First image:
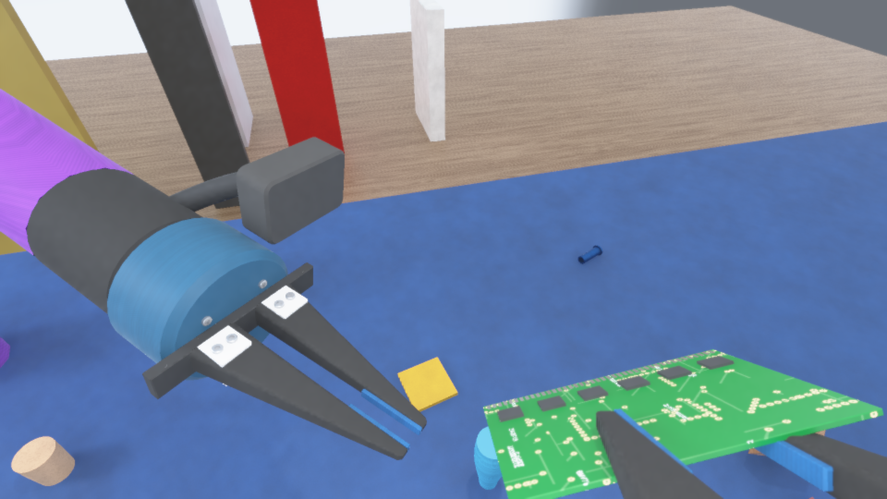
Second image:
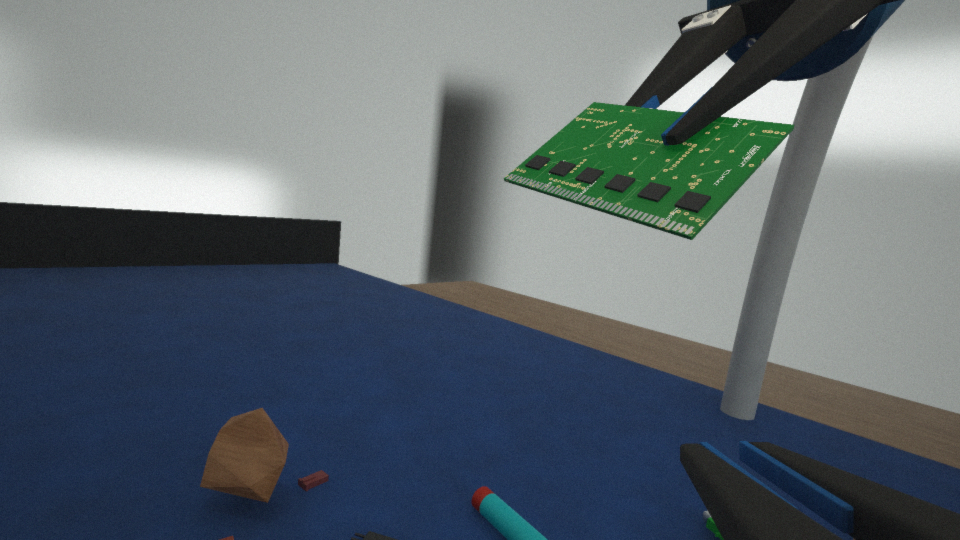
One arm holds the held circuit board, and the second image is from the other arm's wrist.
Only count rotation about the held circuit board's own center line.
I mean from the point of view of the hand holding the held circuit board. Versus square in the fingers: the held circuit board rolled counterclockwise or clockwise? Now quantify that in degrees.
counterclockwise, 13°
